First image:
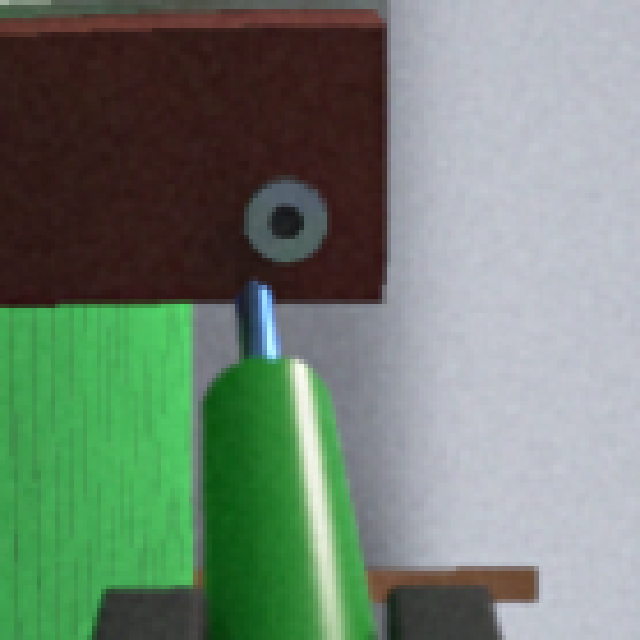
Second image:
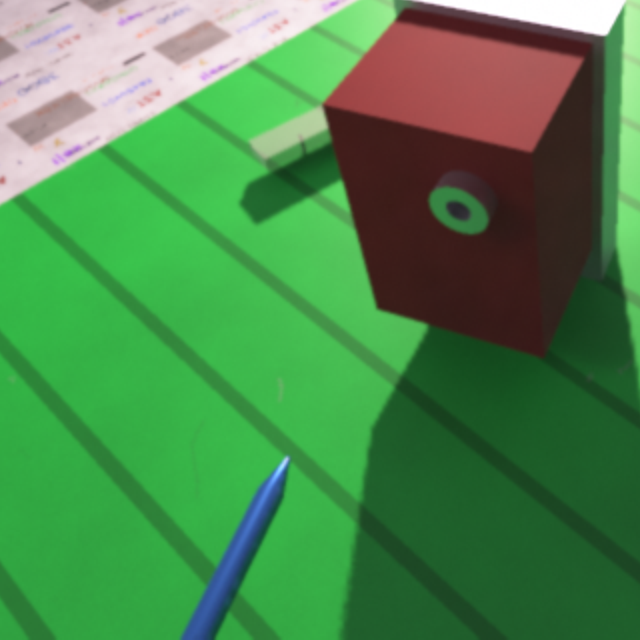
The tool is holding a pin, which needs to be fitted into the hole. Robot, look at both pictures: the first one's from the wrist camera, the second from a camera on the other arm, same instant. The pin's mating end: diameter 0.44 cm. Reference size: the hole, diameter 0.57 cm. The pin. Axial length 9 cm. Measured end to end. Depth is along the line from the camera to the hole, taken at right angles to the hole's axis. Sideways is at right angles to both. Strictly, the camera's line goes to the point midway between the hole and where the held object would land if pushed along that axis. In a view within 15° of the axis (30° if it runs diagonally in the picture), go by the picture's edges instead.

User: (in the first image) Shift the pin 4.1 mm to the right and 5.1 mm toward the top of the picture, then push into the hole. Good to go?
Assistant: No. That move goes the wrong way. Swing the pin's rear end 3.8° to the left and 7.6° toward the top of the picture, pivoting on its tip. Move the pin 4.1 mm to the right and 5.1 mm toward the bottom of the picture. Then slide it straight in.
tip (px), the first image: (251, 282)
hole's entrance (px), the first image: (286, 222)
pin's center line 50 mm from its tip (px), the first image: (274, 496)
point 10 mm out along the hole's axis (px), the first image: (286, 236)
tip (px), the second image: (288, 457)
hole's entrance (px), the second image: (458, 210)
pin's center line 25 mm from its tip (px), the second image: (210, 612)
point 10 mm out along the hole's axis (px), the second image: (437, 246)
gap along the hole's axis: 56.5 mm
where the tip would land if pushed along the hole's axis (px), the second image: (437, 218)
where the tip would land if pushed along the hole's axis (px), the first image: (260, 190)
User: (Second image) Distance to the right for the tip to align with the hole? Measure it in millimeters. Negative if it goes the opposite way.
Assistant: 2.9
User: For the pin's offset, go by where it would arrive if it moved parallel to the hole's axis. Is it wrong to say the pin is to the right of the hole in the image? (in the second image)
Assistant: Yes
